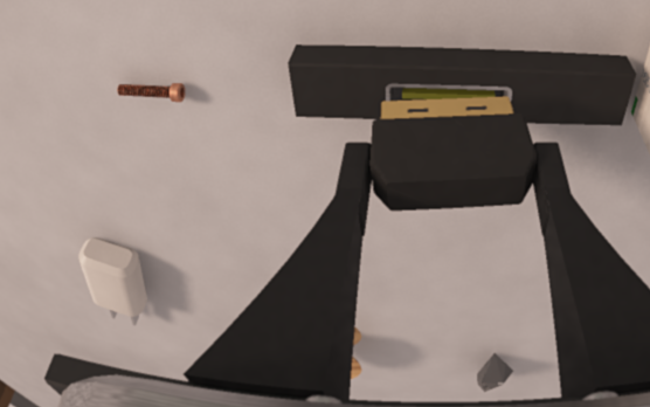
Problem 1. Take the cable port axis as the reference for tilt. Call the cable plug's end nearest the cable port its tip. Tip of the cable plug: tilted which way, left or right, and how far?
4° to the left
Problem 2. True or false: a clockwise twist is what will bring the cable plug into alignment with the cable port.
True
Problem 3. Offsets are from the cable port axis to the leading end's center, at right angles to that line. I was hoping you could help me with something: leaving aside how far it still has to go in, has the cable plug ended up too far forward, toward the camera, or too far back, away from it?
forward
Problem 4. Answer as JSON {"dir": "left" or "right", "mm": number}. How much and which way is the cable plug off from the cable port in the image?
{"dir": "left", "mm": 1}
